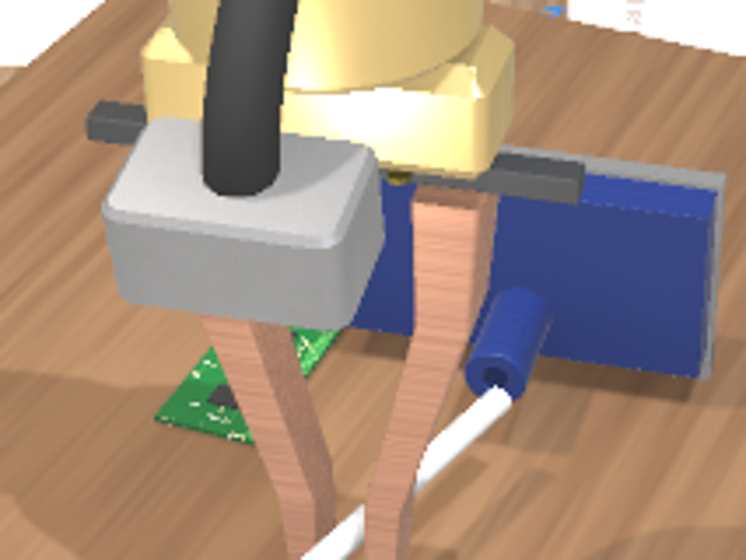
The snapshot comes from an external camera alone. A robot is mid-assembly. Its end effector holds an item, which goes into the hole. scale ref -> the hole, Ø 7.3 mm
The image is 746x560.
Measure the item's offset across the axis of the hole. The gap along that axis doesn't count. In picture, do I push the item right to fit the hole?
No

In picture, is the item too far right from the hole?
Yes

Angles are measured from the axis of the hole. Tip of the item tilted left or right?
Right
